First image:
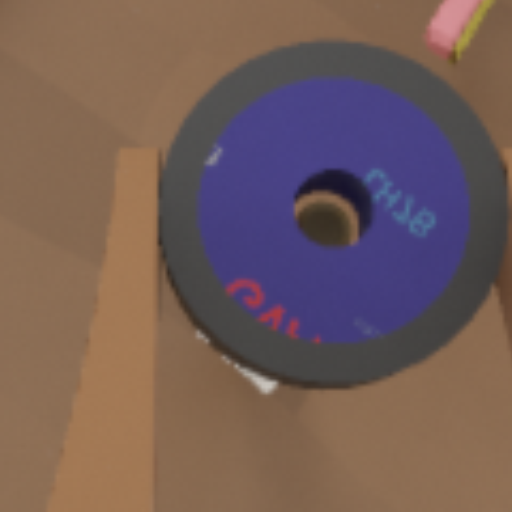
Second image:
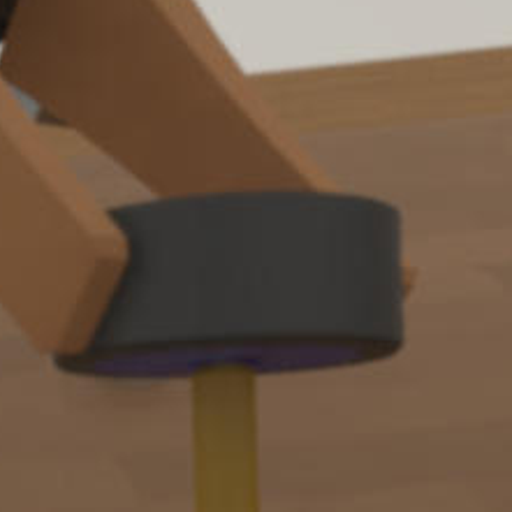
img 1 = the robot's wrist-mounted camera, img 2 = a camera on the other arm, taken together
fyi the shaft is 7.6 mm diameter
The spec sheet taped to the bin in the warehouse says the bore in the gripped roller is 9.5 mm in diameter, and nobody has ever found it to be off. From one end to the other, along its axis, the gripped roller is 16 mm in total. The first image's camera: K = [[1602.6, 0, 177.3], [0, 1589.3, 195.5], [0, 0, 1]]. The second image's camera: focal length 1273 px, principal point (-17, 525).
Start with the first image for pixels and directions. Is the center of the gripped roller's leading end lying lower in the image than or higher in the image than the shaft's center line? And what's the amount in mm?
0 mm
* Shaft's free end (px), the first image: (323, 229)
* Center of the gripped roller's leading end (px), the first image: (322, 228)
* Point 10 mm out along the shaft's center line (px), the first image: (330, 217)
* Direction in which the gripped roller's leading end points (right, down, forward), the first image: [0.00, 0.17, 0.98]
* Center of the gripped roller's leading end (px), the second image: (223, 362)
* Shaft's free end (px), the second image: (222, 364)
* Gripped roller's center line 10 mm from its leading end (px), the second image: (221, 279)
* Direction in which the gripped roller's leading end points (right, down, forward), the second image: [0.03, 1.00, 0.02]
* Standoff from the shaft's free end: 0 mm
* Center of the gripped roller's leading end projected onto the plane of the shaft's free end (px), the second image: (224, 364)
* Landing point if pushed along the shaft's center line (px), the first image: (321, 229)
